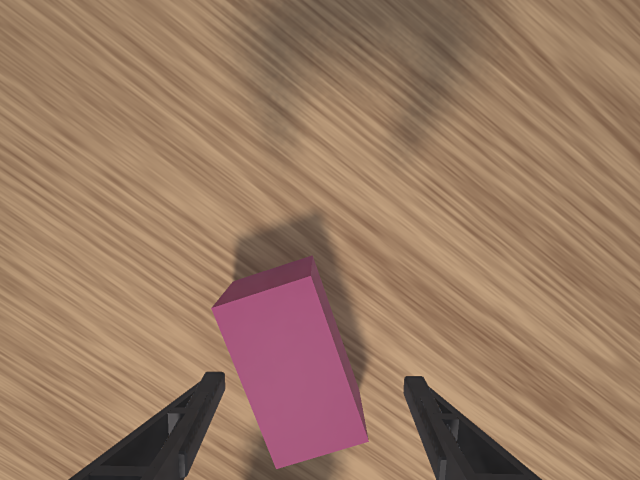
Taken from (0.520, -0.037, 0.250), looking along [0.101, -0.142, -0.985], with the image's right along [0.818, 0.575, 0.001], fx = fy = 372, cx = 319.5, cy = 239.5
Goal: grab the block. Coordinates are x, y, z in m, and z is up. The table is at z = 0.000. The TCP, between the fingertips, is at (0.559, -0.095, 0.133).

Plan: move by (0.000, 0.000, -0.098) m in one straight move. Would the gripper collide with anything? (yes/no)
yes
